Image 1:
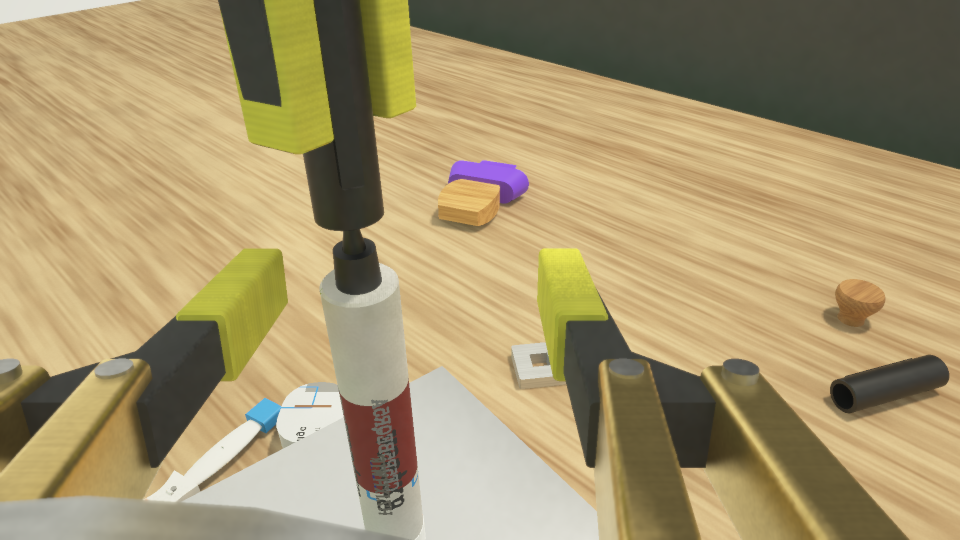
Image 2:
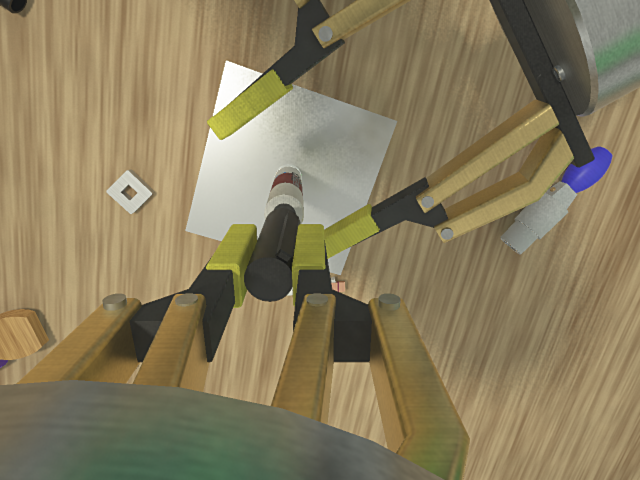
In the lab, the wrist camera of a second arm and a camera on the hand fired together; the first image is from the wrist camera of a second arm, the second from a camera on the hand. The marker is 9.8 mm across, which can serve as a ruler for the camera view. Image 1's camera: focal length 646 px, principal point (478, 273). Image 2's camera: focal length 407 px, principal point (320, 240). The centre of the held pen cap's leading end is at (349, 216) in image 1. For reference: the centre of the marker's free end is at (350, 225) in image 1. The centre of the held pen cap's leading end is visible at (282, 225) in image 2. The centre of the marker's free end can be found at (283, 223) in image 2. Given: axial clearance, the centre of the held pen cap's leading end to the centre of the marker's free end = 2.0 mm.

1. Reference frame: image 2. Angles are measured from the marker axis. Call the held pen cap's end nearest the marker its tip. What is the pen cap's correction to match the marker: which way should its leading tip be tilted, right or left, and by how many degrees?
Left, 3 degrees
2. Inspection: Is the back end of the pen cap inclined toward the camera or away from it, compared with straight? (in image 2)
The back end is inclined 4° away from the camera.
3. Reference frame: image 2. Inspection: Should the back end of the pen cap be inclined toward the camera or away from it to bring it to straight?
The back end should be inclined 4° toward the camera.
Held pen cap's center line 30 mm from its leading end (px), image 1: (327, 61)
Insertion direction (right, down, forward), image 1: [0.01, 0.82, 0.57]
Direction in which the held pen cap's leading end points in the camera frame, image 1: [0.03, 0.86, 0.50]
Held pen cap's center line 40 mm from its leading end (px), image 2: (271, 270)
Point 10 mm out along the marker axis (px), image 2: (282, 231)
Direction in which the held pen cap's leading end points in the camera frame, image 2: [0.00, -0.37, 0.93]
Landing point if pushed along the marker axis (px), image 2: (283, 223)
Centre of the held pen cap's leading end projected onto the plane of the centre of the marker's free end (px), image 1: (351, 224)
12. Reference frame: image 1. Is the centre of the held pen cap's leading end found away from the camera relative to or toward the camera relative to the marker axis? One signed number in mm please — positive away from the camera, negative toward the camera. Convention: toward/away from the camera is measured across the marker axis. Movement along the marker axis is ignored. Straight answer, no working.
0.1
